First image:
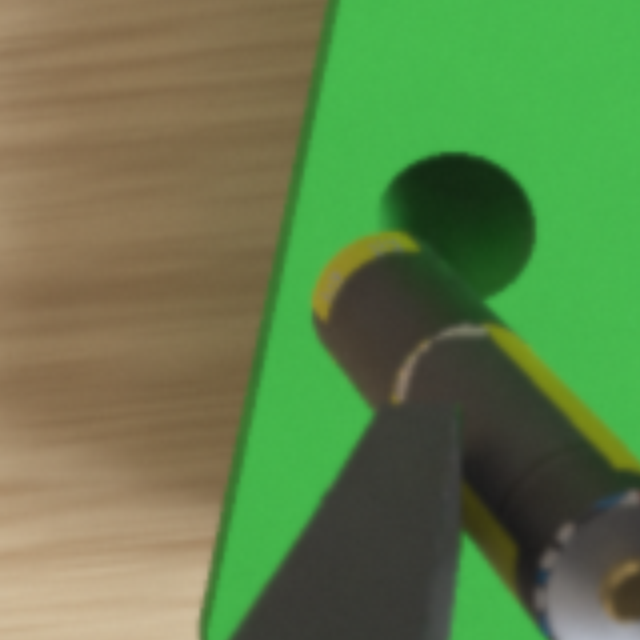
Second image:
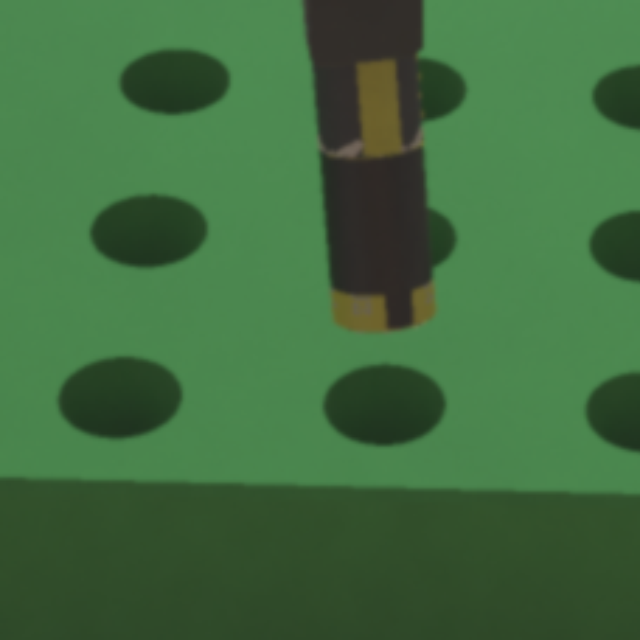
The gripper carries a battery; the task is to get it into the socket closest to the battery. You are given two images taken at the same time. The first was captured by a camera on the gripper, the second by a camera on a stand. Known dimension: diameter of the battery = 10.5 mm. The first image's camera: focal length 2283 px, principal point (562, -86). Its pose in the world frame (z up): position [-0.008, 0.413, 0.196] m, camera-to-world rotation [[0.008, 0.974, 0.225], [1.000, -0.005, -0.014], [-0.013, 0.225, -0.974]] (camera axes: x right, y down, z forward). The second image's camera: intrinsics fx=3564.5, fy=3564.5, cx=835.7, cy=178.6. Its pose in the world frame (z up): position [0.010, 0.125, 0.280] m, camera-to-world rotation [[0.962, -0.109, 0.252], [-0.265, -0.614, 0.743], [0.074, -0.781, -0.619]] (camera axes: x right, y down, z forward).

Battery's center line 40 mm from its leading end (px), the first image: (598, 552)

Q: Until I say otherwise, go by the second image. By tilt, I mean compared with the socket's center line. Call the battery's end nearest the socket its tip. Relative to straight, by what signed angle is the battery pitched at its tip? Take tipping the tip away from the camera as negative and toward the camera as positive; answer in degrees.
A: +23°
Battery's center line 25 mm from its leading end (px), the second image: (366, 79)
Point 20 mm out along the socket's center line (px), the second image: (383, 258)
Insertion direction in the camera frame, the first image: [0.01, -0.22, 0.97]
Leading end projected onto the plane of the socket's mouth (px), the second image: (385, 433)
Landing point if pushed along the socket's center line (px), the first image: (398, 220)
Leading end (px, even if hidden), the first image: (379, 299)
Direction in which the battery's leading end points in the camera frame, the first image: [-0.38, -0.20, 0.90]

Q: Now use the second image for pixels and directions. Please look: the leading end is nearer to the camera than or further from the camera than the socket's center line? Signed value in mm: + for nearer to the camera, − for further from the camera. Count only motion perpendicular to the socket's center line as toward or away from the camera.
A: 4.5

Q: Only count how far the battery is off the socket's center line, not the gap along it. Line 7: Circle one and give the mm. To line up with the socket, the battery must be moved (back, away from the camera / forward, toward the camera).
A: Back, away from the camera, 4.5 mm
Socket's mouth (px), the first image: (455, 229)
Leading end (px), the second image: (384, 318)
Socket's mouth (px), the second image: (384, 404)
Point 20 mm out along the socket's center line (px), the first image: (438, 331)
